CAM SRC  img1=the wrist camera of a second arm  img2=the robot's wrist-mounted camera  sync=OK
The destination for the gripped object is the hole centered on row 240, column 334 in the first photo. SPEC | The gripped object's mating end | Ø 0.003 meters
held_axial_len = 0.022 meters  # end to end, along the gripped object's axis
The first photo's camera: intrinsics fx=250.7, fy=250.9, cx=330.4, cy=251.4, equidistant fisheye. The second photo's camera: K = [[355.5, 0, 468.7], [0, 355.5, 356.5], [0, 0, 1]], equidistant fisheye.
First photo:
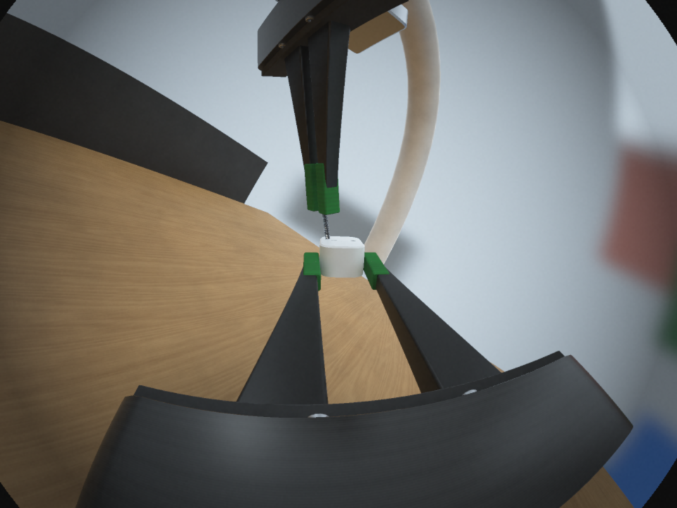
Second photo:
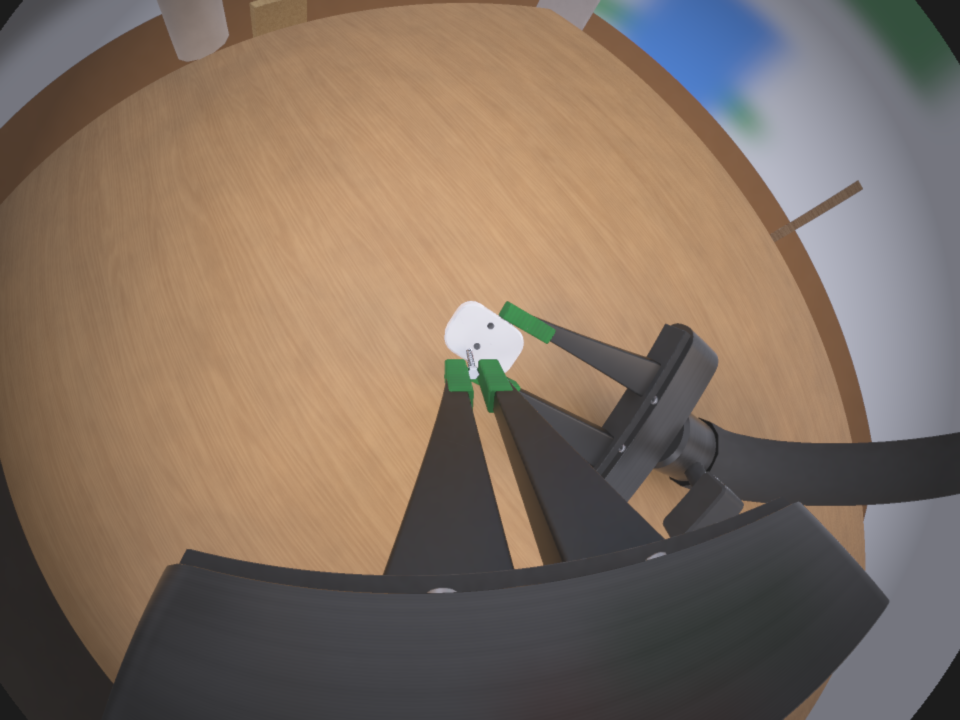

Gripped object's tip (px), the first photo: [327, 238]
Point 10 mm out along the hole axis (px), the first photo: [334, 222]
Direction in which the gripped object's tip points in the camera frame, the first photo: [0.12, 0.93, 0.34]
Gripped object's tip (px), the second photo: [469, 351]
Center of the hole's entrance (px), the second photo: [477, 346]
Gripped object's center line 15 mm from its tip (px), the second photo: [471, 365]
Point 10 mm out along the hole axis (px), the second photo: [478, 351]
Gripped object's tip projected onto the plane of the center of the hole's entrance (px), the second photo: [469, 350]
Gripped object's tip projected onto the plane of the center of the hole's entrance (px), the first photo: [327, 239]
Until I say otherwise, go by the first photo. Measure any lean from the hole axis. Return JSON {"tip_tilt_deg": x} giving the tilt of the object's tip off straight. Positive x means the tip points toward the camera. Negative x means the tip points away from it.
{"tip_tilt_deg": -8}
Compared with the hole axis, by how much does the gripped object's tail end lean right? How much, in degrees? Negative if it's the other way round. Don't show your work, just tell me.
-9
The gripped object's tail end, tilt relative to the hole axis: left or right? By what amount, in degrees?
9 deg left
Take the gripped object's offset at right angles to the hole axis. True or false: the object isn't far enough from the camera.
False
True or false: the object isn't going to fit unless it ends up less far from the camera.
True
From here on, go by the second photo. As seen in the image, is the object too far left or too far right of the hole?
Too far left
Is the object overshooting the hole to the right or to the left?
left
